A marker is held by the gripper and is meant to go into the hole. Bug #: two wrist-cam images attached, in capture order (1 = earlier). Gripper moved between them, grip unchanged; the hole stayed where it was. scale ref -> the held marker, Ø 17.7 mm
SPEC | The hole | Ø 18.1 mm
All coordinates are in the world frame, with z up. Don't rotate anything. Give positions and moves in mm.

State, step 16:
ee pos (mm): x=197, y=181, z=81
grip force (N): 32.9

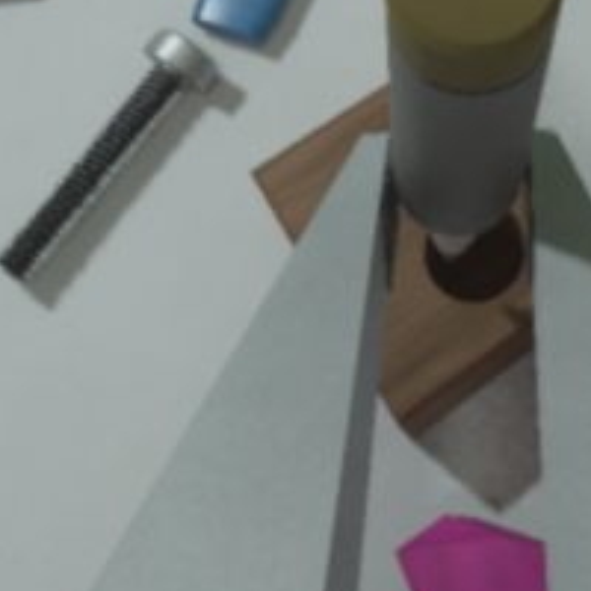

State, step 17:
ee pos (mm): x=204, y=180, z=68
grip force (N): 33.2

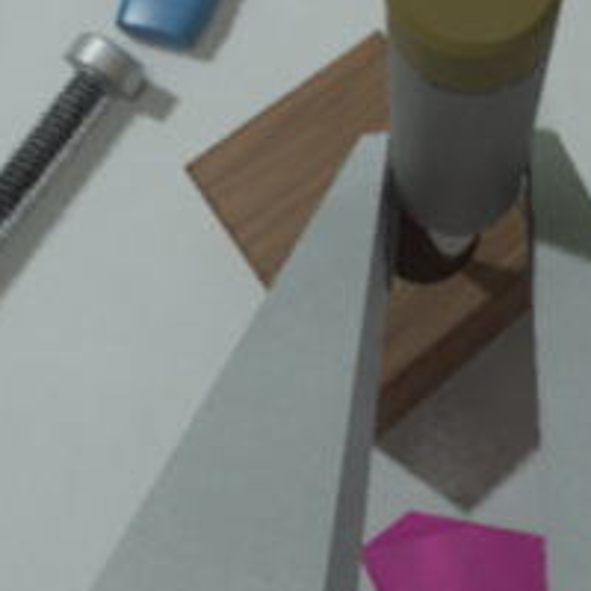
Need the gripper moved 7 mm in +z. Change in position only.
x=0, y=0, z=7
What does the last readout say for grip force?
33.2 N
